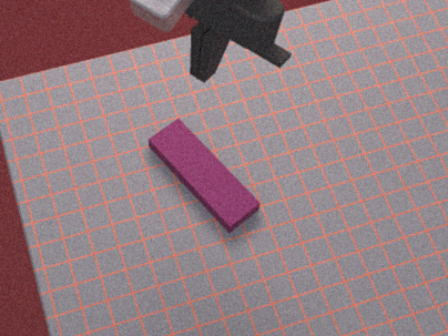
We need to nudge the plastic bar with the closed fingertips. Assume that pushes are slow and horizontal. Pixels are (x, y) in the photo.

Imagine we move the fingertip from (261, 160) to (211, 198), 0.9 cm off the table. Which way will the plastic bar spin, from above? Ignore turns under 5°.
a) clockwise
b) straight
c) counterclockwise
a
